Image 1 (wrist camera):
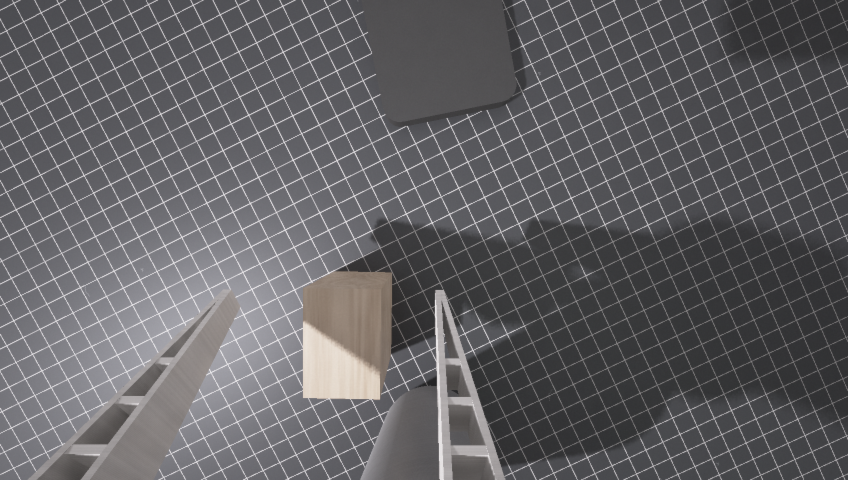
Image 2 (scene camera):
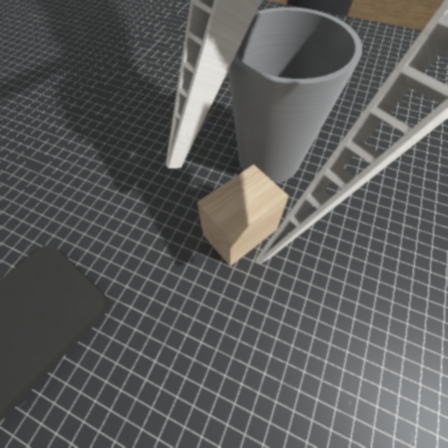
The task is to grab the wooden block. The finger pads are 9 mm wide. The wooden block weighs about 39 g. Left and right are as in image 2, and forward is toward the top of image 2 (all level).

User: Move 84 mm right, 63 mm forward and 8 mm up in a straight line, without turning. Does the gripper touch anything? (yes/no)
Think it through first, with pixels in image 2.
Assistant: Path of the gripper's tip: [213, 208] to [349, 114]
Height above the table: 57 mm to 64 mm
After 13 mm, a finger hits the cup at [243, 68].
Answer: yes
